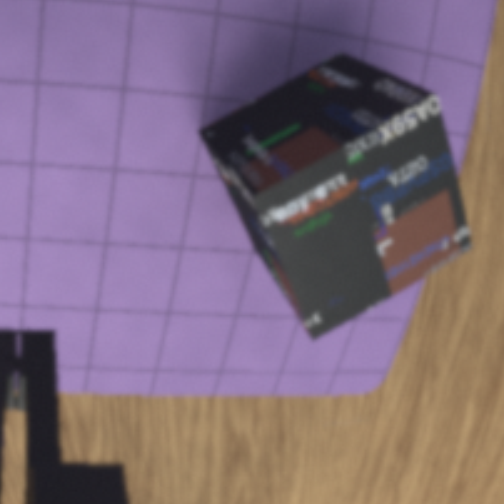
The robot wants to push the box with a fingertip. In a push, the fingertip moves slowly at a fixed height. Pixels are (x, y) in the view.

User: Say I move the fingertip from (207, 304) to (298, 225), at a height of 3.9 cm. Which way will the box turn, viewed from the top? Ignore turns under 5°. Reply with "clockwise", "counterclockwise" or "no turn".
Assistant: no turn
